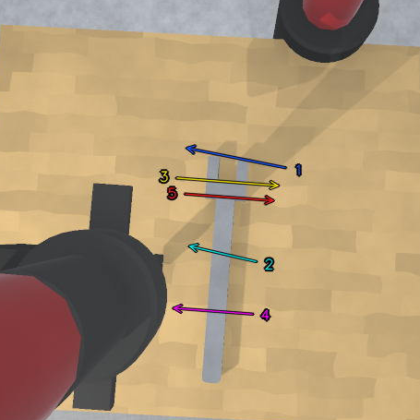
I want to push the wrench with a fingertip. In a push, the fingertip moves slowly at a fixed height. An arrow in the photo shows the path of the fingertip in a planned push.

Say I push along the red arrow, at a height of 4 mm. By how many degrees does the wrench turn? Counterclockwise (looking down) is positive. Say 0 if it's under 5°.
-32
